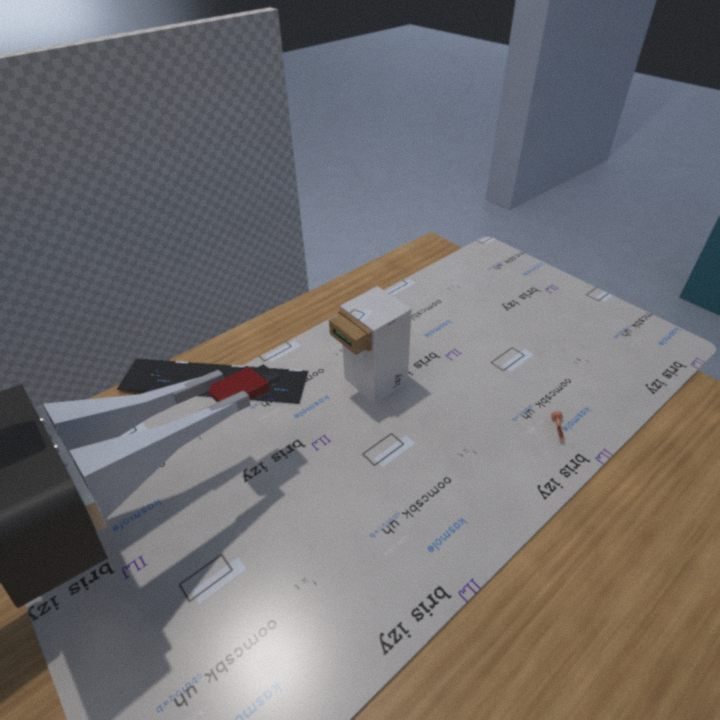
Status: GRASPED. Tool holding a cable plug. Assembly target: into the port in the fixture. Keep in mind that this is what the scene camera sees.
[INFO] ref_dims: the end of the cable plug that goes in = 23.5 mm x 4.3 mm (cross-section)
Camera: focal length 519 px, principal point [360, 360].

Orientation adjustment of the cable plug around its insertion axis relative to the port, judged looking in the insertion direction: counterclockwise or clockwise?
clockwise

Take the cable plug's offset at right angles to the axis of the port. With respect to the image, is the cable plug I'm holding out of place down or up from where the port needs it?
up

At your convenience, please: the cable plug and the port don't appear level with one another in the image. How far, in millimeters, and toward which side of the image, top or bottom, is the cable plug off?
Toward the top, 3.1 mm

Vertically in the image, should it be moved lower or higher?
Lower

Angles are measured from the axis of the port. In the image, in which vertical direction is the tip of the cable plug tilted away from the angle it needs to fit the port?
Down

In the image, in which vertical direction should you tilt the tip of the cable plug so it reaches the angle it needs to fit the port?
Up
